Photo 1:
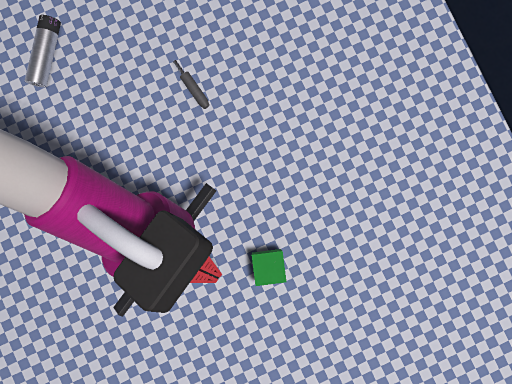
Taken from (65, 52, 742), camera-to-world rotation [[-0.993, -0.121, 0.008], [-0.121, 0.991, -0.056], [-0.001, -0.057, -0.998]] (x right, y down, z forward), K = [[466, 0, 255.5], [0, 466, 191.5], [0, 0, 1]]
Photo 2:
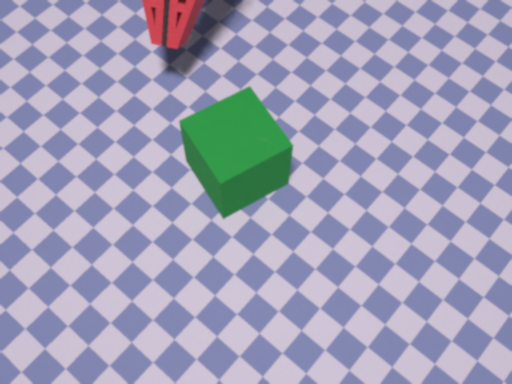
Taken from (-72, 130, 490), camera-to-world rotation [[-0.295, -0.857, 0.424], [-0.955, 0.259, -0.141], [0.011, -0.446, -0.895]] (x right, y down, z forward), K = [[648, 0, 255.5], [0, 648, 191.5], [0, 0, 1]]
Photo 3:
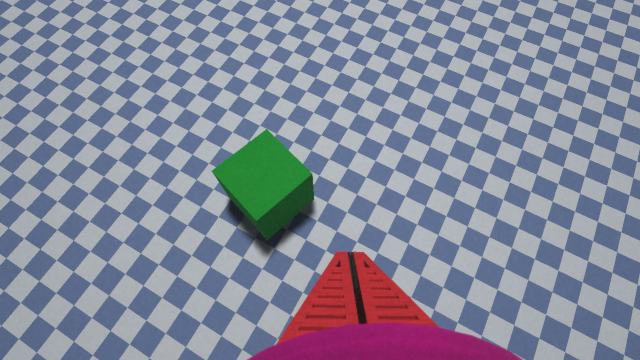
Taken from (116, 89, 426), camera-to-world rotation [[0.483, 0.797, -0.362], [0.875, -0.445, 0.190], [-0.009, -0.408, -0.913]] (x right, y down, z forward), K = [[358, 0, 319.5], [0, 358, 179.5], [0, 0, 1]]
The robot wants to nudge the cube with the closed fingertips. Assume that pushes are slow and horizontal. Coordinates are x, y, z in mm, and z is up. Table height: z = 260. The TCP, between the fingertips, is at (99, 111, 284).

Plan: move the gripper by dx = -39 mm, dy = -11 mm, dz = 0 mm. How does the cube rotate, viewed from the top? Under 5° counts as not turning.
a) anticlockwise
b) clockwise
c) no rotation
c

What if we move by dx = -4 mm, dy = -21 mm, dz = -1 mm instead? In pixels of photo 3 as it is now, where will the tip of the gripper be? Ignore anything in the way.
(297, 286)

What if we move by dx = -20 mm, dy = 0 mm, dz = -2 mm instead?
(324, 226)

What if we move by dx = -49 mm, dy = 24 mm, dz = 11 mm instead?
(340, 133)

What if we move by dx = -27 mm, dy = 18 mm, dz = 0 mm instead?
(352, 191)

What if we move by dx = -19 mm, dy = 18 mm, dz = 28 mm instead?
(372, 179)

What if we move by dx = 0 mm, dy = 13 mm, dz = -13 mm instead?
(374, 258)
